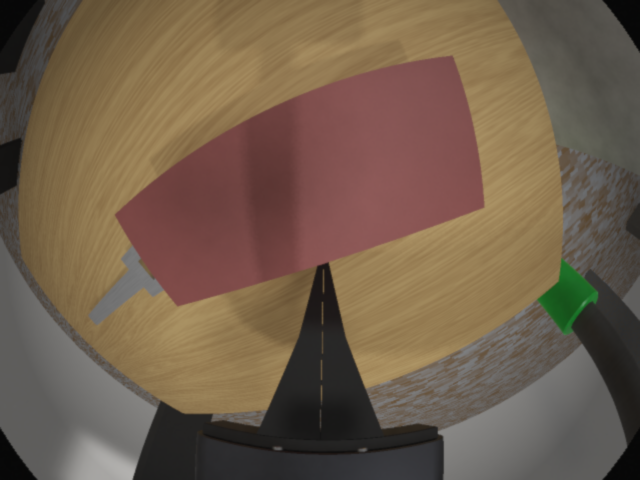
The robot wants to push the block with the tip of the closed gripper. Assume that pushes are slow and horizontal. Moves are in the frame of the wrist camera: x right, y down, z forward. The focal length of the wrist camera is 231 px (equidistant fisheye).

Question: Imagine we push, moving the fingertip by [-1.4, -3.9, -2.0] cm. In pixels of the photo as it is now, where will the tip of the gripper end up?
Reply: [296, 190]

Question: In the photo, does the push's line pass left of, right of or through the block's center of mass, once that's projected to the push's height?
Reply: Through it

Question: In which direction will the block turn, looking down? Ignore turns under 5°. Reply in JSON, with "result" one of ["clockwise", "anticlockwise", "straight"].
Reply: {"result": "straight"}
